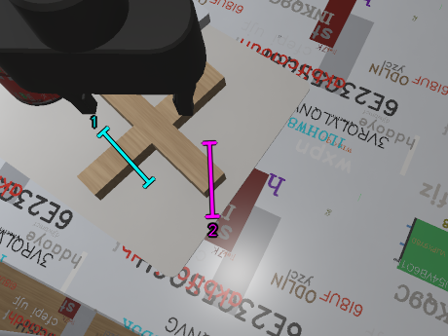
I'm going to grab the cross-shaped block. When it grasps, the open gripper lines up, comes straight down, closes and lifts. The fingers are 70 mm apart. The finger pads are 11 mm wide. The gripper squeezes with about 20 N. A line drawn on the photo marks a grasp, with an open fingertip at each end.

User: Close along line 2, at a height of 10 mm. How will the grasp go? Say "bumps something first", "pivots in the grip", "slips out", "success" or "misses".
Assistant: slips out
